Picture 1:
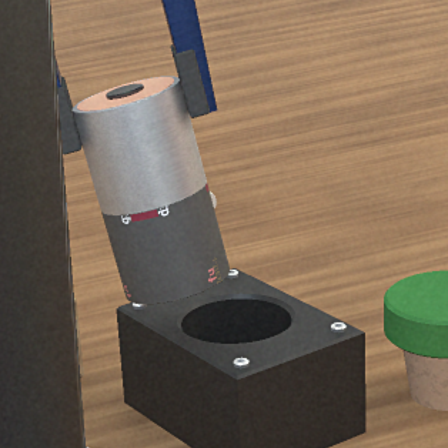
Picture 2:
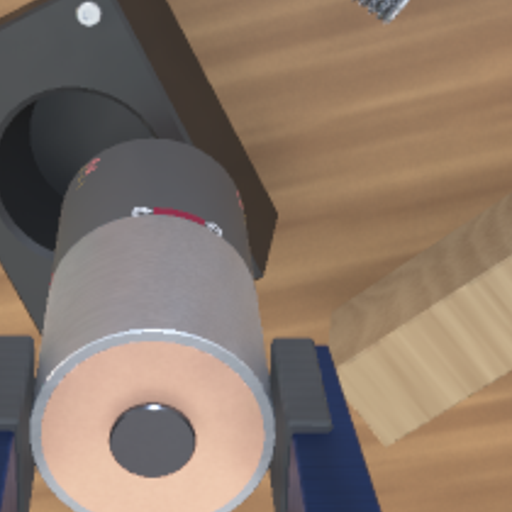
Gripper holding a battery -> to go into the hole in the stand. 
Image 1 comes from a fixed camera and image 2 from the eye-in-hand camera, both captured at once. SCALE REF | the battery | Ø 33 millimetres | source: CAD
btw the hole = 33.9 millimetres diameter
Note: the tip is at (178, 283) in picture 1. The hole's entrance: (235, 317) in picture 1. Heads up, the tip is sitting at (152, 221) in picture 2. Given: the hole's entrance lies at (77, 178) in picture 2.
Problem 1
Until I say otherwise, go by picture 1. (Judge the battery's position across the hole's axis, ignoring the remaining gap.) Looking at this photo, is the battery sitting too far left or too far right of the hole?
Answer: It's sitting too far left.
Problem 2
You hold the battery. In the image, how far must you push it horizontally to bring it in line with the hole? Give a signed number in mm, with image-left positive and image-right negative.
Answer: -17.1 mm
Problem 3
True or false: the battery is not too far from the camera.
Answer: False
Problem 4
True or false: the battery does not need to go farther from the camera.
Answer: True
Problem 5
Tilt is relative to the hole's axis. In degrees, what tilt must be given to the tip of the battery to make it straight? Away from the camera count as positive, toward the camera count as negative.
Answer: +6°
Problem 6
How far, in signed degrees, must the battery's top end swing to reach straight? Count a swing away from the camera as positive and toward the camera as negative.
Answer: -6°
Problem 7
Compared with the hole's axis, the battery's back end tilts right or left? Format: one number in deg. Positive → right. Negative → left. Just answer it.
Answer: -11
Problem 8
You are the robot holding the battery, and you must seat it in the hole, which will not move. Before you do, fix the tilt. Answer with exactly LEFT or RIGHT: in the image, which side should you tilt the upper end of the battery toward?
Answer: RIGHT
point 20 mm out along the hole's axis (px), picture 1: (232, 258)
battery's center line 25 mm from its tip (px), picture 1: (156, 207)
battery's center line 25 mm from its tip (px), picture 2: (152, 294)
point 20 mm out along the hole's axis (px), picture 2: (49, 215)
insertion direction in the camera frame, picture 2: [0.19, -0.24, 0.95]
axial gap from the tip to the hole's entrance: 12.2 mm
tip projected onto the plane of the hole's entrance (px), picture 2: (164, 197)
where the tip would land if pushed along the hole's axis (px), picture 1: (180, 319)
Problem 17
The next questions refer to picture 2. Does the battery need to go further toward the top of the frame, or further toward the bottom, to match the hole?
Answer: Further toward the top
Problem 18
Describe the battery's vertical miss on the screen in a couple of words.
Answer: Too far down
